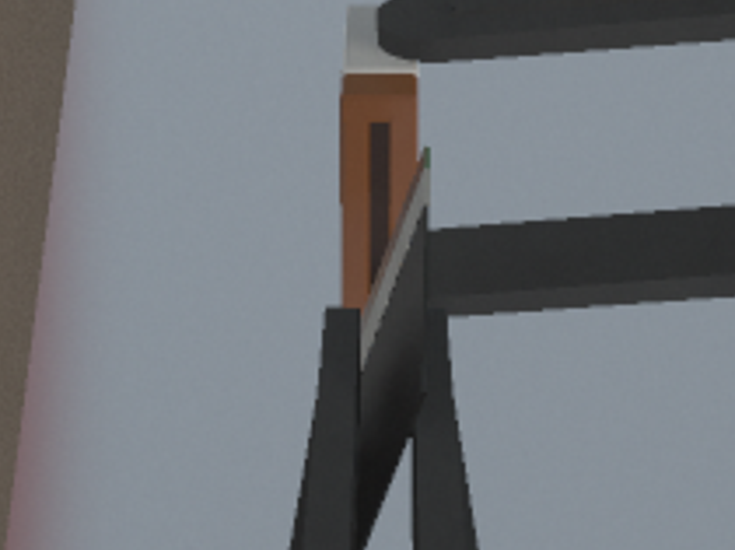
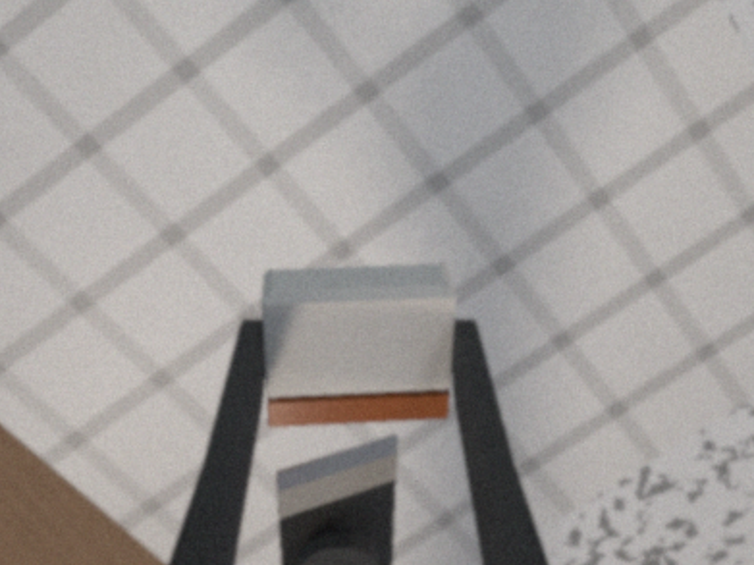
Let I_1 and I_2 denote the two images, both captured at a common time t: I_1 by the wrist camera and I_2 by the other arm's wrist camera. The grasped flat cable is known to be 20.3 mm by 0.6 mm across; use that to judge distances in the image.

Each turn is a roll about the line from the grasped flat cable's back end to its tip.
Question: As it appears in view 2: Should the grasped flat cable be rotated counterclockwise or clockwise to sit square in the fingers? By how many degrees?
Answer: Clockwise, 17°
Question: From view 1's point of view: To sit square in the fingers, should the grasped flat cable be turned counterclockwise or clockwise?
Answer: Counterclockwise
